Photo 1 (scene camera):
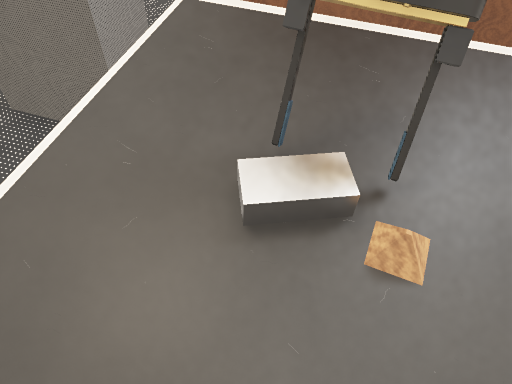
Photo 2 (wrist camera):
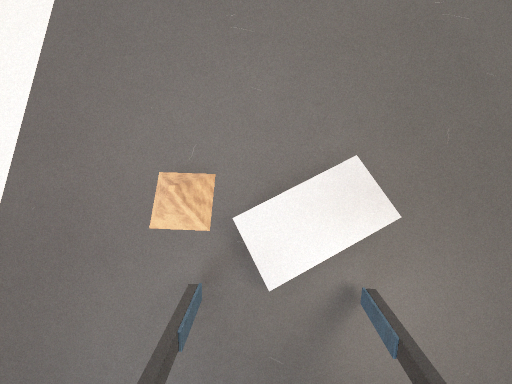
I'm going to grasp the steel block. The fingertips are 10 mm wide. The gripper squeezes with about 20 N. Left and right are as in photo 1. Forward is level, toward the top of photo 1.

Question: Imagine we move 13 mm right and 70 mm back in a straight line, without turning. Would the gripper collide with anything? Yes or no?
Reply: Yes
